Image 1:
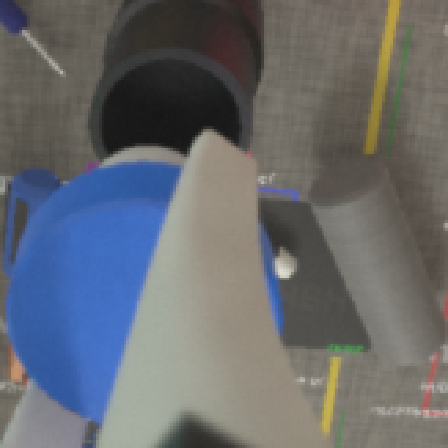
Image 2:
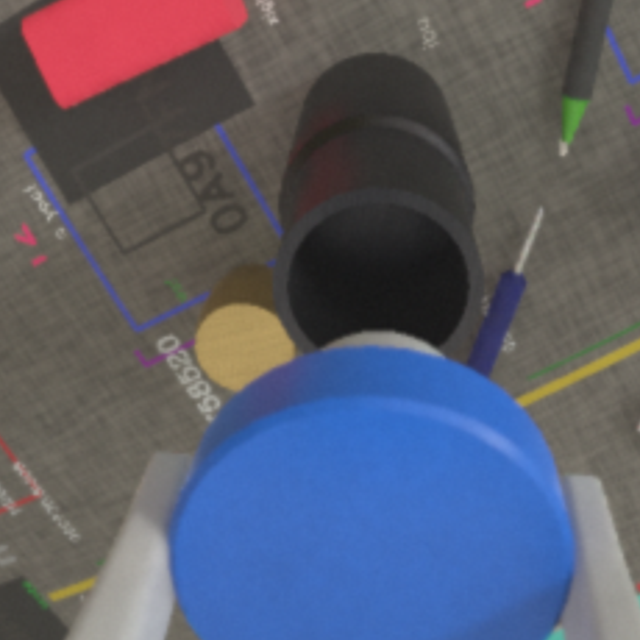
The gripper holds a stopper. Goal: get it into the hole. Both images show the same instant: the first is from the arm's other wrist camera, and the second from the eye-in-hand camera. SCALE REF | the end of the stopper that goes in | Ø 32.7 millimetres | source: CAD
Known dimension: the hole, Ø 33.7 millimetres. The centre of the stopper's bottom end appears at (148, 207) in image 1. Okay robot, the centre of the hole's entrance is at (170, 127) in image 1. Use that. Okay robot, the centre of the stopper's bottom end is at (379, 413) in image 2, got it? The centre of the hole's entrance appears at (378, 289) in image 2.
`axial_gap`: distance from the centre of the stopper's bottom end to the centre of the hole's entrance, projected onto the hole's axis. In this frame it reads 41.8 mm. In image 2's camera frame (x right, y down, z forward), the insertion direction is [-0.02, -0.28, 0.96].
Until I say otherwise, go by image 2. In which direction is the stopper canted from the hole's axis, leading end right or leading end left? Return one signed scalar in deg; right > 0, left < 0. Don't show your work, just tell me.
+2
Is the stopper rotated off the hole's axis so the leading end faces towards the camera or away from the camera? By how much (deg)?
away, 3°
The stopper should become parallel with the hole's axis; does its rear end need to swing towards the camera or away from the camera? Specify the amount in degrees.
away, 3°
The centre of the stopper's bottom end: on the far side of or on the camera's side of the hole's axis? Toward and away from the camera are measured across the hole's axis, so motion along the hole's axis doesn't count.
far side
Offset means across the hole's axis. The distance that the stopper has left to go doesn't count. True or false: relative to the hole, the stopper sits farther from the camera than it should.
True
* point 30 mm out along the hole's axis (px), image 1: (159, 184)
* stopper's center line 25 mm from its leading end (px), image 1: (145, 274)
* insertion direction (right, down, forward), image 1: [-0.16, -0.51, 0.85]
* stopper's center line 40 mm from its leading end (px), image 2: (370, 576)
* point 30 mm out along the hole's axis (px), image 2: (379, 366)
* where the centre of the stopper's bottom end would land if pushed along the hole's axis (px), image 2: (377, 296)
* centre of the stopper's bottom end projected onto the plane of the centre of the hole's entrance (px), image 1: (165, 123)
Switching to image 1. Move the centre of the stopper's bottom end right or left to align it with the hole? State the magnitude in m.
right, 0.0014 m
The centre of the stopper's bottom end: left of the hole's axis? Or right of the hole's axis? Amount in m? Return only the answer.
left, 0.0014 m
